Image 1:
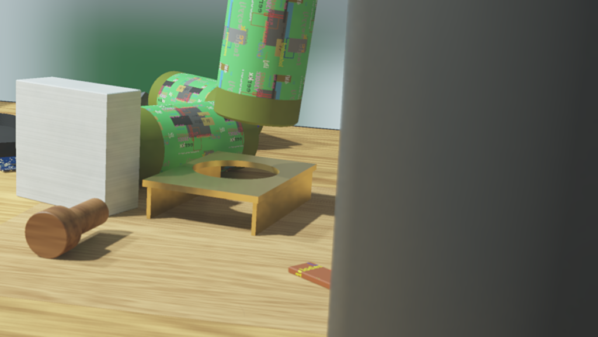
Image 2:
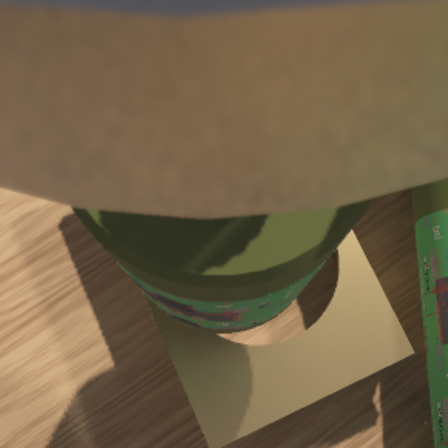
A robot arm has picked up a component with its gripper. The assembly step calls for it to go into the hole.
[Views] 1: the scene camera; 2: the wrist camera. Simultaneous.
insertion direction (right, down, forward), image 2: [-0.08, 0.31, 0.95]
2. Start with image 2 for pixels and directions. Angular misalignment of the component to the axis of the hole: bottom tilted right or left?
right
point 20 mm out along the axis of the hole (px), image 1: x=237, y=144
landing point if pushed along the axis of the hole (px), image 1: x=252, y=173
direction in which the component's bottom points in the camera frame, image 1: [-0.15, 0.96, 0.22]
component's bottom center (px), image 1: x=255, y=117
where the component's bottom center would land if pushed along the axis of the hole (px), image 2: x=215, y=264
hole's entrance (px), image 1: x=235, y=169
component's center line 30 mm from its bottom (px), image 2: x=222, y=224
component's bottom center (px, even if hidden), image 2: x=222, y=240
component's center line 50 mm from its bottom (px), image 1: x=265, y=52
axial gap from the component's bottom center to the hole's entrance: 43 mm
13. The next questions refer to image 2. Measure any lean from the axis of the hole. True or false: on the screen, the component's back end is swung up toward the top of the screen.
False
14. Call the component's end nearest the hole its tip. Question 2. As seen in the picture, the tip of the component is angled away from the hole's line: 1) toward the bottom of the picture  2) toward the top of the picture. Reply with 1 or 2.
2
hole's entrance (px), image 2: x=257, y=260
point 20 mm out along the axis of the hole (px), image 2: x=263, y=250
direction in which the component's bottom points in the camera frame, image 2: [0.00, 0.26, 0.97]
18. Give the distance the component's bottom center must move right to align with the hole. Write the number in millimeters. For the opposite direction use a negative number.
17
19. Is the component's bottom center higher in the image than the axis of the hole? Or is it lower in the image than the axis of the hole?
lower
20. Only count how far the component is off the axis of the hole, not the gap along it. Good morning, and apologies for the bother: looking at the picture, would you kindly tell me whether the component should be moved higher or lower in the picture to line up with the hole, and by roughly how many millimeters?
Higher, by 2 mm
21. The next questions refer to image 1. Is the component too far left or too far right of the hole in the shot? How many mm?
Right, 13 mm
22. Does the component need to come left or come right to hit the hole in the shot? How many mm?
Left, 13 mm
